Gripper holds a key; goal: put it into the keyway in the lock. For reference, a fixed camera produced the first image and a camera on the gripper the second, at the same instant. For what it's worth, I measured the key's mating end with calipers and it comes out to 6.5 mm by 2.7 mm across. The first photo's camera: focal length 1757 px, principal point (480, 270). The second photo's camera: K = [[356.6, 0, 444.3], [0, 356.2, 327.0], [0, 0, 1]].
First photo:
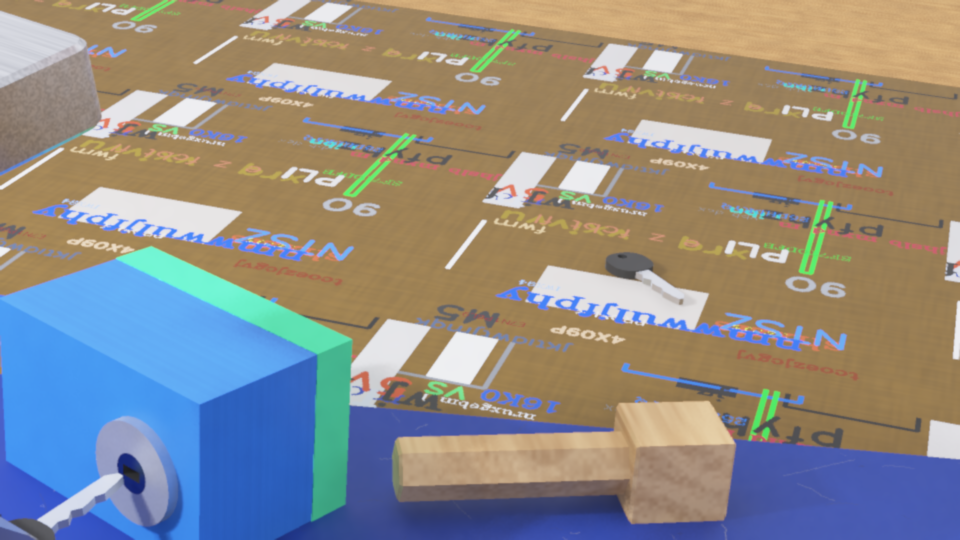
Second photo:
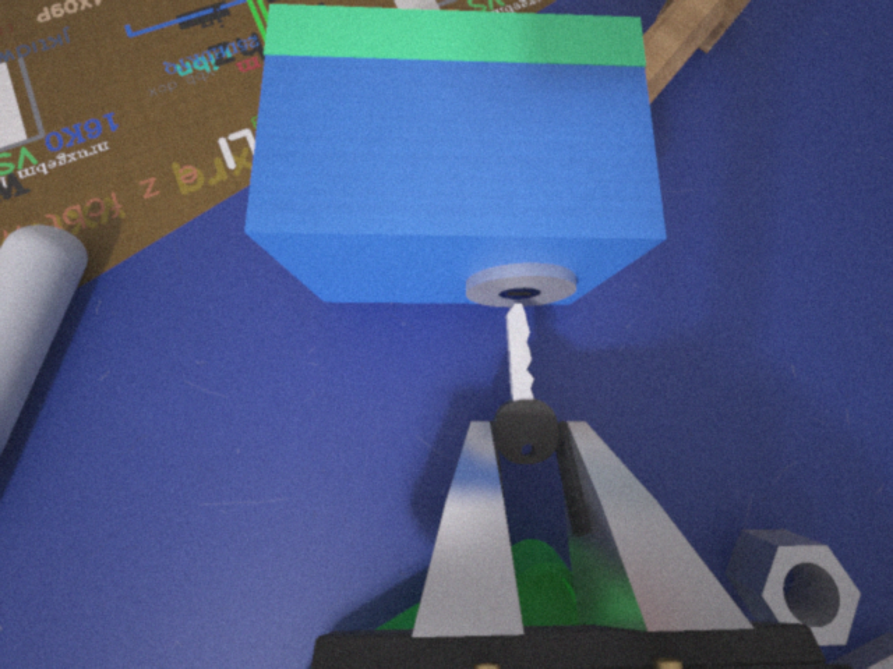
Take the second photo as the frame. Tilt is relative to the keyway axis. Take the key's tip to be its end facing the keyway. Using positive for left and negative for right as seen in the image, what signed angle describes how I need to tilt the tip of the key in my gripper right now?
-2°

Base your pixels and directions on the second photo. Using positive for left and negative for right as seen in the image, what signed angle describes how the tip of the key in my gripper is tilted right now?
2°

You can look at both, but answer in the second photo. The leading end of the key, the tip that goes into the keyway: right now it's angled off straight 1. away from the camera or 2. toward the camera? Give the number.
2

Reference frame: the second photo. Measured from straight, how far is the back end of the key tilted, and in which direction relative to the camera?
9°, away from the camera
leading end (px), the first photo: (120, 478)
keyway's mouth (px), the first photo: (131, 473)
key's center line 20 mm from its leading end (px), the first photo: (66, 514)
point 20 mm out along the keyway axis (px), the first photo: (74, 499)
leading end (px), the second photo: (517, 304)
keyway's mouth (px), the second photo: (519, 293)
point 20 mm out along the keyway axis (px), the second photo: (522, 360)
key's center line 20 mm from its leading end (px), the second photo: (521, 371)
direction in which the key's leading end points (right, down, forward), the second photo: [-0.06, -1.00, 0.05]
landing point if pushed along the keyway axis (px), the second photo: (516, 294)
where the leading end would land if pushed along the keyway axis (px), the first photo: (129, 474)

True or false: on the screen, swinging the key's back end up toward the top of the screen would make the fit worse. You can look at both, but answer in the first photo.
False

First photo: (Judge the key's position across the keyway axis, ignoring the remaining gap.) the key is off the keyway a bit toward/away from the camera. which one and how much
away, 0.9 mm

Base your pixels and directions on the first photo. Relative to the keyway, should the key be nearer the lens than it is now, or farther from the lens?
Nearer
